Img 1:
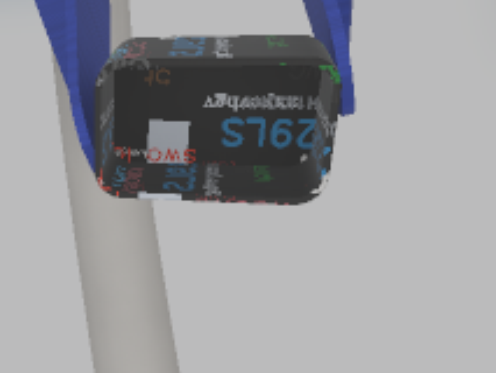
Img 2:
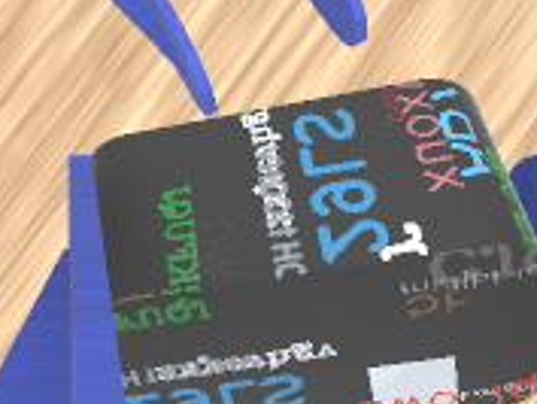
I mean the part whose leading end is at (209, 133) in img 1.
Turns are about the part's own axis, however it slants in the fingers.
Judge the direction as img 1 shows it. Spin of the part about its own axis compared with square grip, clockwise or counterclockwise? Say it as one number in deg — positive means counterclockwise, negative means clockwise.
-16

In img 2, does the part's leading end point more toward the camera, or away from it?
Away
